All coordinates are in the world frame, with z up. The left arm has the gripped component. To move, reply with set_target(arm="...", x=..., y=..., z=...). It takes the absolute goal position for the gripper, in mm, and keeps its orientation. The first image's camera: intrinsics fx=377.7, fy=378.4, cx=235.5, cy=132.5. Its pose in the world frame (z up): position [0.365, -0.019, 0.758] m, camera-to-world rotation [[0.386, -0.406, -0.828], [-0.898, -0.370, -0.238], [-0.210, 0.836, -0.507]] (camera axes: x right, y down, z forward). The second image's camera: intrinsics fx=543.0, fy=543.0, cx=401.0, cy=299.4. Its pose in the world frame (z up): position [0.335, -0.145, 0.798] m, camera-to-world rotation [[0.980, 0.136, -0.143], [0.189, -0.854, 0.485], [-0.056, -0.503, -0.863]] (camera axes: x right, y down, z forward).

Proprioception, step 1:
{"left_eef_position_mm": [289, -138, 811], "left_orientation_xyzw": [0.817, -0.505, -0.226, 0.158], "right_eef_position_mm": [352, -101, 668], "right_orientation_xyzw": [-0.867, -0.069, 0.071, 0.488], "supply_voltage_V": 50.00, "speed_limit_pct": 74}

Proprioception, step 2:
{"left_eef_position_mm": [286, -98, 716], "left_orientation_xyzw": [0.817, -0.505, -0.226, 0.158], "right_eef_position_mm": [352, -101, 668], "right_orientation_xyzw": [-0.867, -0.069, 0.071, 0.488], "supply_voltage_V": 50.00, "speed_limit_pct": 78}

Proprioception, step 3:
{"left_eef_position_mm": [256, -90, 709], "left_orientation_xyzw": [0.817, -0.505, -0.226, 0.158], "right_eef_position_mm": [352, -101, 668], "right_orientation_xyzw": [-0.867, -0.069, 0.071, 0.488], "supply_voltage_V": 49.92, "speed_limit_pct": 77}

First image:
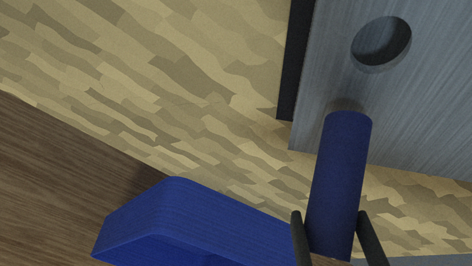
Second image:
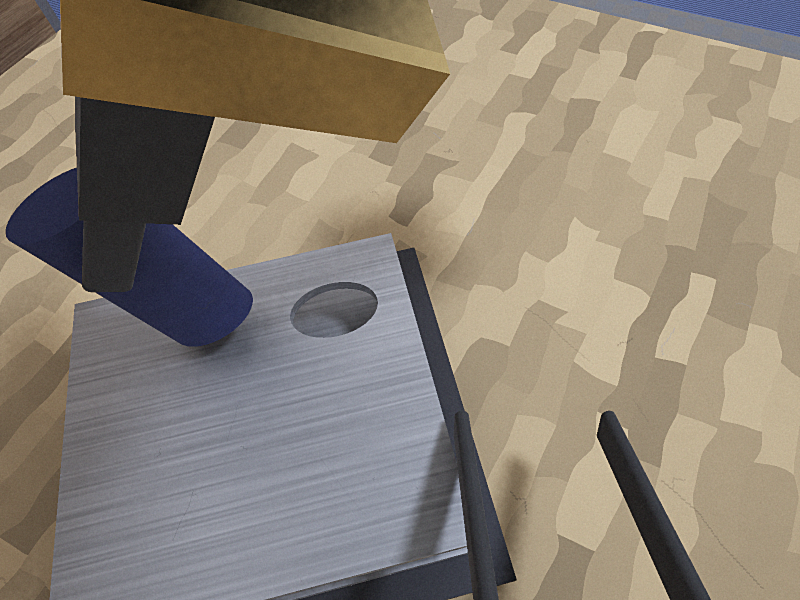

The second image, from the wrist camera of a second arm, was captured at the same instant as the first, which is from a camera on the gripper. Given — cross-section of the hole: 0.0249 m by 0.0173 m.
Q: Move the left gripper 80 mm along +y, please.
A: set_target(arm="left", x=256, y=-10, z=709)
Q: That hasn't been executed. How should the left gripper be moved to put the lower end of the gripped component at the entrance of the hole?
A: set_target(arm="left", x=285, y=-79, z=701)
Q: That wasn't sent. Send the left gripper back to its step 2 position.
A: set_target(arm="left", x=286, y=-98, z=716)
